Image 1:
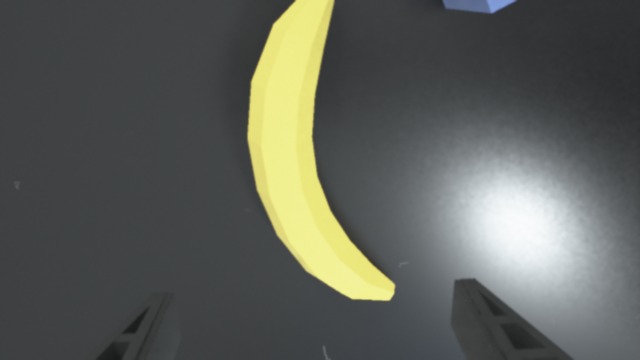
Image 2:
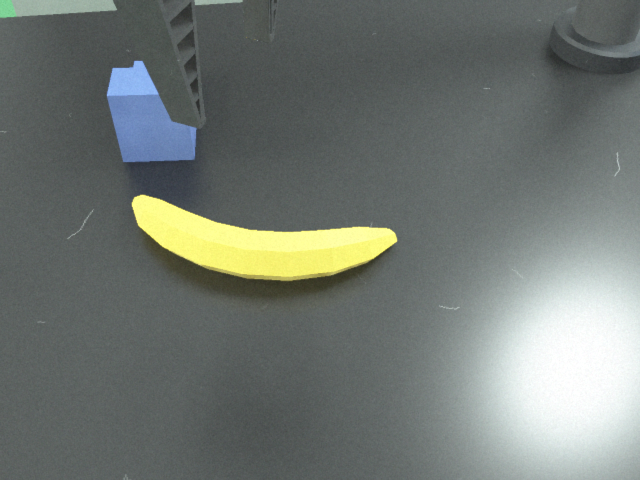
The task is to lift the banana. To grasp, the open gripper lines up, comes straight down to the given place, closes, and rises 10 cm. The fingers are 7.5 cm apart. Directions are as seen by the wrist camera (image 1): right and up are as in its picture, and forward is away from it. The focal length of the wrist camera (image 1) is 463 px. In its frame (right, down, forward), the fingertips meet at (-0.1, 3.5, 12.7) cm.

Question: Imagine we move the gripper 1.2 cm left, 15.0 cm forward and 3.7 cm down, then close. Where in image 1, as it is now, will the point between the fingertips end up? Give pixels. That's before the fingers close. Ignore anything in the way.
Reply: (298, 300)

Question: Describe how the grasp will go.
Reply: A finger hits the banana on the way in.

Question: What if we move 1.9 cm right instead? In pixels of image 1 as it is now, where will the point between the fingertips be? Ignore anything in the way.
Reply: (384, 308)

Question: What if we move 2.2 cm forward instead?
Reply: (316, 289)

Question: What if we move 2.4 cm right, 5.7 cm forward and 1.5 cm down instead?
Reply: (376, 306)

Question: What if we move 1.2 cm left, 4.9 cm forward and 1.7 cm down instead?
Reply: (285, 318)

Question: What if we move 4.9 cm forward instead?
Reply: (316, 272)

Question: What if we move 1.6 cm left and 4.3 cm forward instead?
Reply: (272, 275)
